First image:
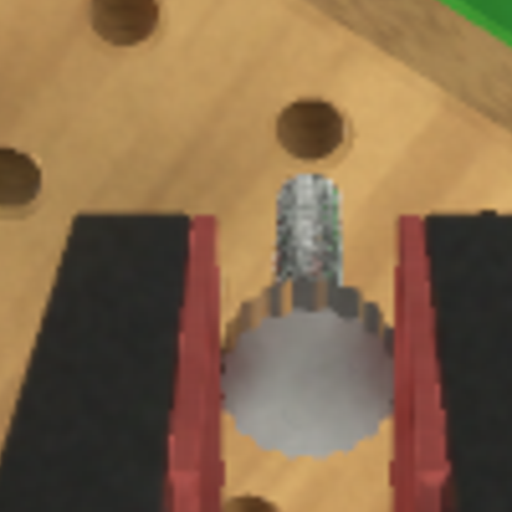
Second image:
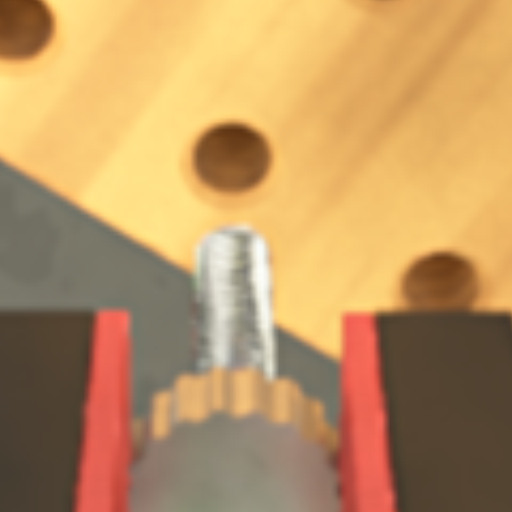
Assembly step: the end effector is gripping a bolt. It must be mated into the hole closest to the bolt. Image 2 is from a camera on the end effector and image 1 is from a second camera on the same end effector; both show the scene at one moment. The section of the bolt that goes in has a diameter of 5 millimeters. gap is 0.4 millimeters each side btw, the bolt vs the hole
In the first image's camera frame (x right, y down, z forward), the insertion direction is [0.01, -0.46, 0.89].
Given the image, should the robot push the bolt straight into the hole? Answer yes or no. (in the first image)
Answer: Yes. It's lined up and straight, so slide it straight in.
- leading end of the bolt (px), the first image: (308, 199)
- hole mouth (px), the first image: (309, 134)
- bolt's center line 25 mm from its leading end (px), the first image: (309, 380)
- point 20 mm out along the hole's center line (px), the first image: (307, 258)
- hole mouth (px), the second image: (232, 164)
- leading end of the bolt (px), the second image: (233, 255)
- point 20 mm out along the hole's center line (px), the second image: (234, 321)
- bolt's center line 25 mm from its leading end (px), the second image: (233, 497)
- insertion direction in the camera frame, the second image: [-0.01, -0.31, 0.95]
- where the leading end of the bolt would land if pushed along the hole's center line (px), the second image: (231, 168)
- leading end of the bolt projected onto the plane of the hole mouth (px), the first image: (310, 130)
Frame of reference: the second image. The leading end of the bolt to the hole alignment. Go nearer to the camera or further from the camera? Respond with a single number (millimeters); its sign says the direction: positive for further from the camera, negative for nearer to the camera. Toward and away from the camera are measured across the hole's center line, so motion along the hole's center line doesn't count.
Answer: -0.3
